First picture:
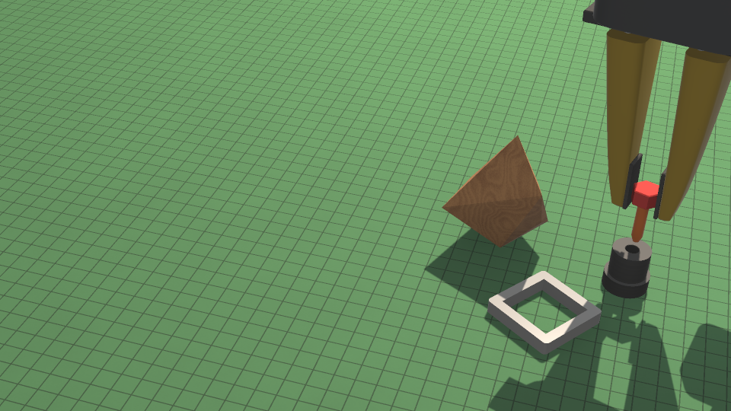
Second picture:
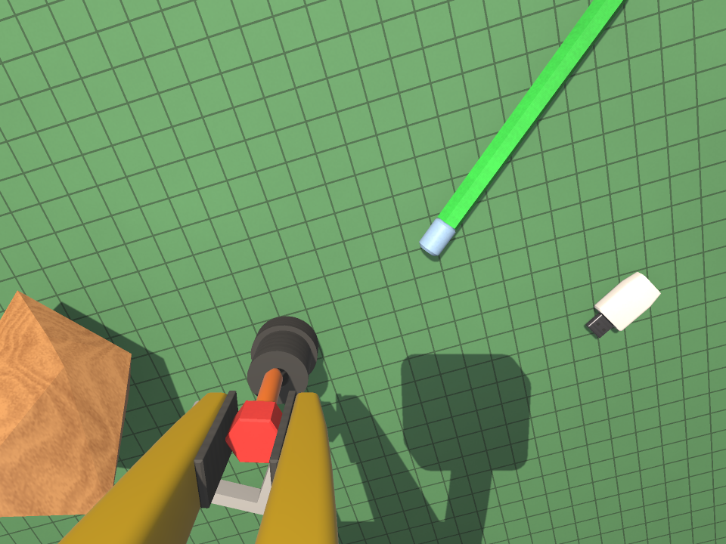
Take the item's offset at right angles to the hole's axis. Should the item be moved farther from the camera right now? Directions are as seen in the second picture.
Yes
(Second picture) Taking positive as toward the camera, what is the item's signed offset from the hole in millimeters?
+3.7 mm
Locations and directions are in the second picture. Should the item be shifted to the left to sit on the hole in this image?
No
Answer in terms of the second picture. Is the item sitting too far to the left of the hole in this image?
Yes
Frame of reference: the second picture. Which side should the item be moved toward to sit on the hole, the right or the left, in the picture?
right
